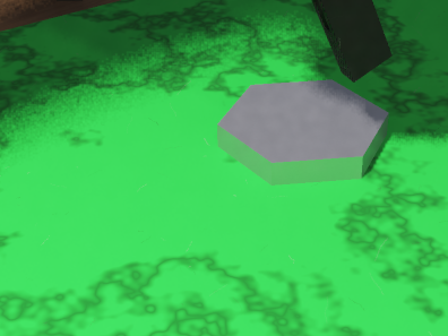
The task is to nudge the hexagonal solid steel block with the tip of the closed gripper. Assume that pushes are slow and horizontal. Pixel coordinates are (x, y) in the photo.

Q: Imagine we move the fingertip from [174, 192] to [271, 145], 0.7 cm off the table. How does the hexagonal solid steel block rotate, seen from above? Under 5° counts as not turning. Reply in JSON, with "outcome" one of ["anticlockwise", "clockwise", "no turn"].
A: {"outcome": "no turn"}

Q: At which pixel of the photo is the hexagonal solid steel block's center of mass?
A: [303, 129]

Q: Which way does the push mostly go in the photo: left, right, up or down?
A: right
